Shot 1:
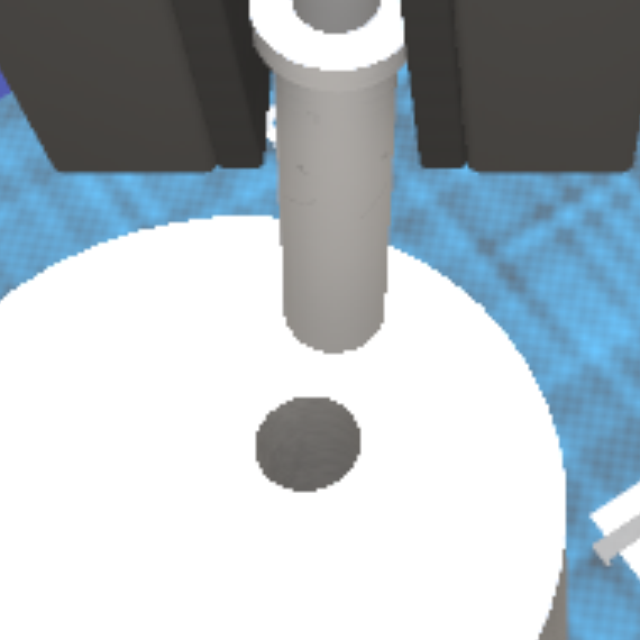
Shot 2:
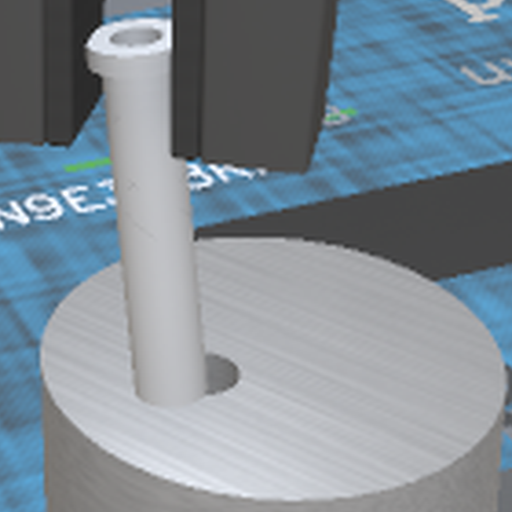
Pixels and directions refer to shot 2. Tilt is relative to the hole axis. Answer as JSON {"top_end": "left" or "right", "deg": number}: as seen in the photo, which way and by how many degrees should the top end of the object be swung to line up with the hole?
{"top_end": "right", "deg": 5.0}
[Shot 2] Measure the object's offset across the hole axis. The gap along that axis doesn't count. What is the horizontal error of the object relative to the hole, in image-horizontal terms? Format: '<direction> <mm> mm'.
left 2.9 mm
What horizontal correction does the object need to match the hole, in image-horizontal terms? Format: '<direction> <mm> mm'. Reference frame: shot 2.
right 2.9 mm
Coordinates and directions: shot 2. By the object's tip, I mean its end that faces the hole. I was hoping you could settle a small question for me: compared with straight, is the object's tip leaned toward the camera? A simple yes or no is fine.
Yes
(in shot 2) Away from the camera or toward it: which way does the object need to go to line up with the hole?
away
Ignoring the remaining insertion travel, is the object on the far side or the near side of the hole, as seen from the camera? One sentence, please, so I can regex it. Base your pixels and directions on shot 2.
It is on the near side.
